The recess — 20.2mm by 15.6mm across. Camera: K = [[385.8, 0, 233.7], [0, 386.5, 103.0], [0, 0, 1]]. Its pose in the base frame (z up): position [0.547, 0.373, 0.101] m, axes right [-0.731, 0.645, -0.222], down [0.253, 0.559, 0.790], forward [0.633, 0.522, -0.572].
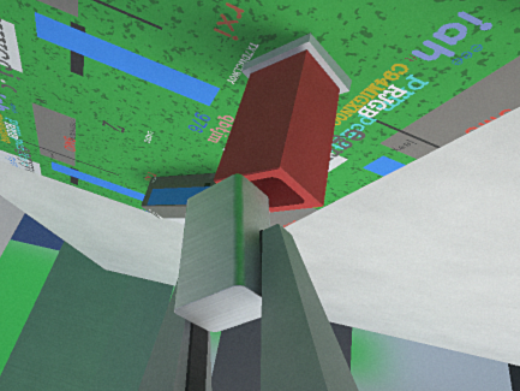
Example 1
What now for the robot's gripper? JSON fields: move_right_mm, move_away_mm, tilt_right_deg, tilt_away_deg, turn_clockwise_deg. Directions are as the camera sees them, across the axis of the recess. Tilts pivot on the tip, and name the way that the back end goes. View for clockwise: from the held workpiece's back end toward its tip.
{"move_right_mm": 10.2, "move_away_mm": 11.0, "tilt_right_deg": -14, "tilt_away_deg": 15, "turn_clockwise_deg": -2}

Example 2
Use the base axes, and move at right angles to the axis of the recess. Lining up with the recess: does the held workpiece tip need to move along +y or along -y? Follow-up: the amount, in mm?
+y, 15 mm

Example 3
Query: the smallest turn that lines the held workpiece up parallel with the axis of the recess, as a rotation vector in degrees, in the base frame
[0, 20, 1]

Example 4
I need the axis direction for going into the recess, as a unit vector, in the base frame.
[0.00, 0.07, -1.00]
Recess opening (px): [266, 193]
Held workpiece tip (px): [227, 200]
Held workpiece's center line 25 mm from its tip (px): [226, 293]
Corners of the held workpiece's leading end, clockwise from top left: [183, 200], [238, 171], [271, 199], [217, 225]
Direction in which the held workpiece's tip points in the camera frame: [0.00, -0.61, 0.79]
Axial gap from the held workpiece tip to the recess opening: 10 mm
